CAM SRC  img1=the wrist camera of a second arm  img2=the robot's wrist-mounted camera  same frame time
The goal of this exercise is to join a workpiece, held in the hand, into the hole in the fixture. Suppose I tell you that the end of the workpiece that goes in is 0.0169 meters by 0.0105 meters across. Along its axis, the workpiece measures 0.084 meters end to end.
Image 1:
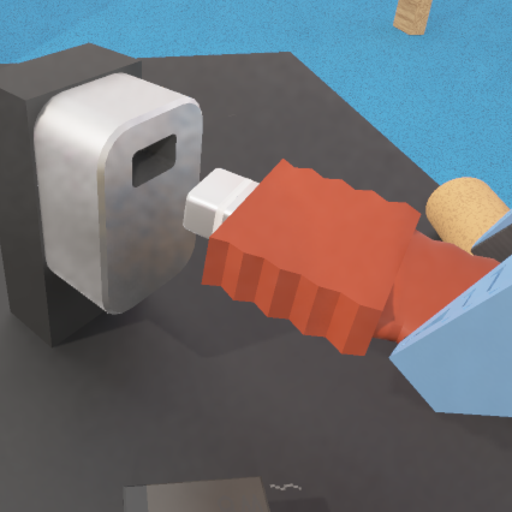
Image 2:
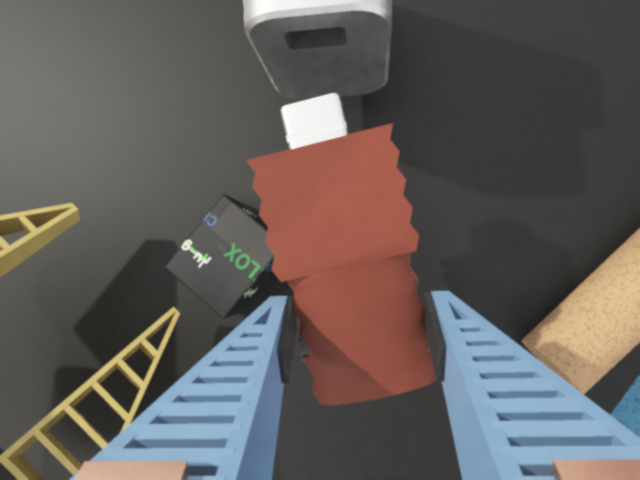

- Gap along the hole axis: 17.9 mm
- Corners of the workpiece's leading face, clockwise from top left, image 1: (186, 194), (218, 166), (212, 198), (182, 228)
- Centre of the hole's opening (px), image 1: (154, 160)
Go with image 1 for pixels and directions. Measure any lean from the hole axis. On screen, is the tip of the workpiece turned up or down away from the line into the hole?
down
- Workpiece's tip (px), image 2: (310, 104)
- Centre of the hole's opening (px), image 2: (316, 38)
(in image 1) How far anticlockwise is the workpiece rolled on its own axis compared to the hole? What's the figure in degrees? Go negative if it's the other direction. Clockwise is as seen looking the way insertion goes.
-2
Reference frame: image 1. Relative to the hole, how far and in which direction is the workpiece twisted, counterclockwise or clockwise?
It's twisted 2° clockwise.
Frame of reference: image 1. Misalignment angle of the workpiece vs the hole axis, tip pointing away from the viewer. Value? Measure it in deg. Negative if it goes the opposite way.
-11
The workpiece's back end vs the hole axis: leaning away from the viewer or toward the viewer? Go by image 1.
Away
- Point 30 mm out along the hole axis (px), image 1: (247, 204)
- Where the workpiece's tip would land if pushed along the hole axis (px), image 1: (148, 170)
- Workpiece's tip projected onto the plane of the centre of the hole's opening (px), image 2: (308, 42)
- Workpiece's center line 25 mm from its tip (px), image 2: (330, 190)
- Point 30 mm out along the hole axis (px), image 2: (320, 143)
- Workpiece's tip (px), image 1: (200, 196)
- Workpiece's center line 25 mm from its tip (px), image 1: (296, 237)
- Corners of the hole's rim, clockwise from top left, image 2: (282, 32), (345, 26), (347, 44), (289, 50)
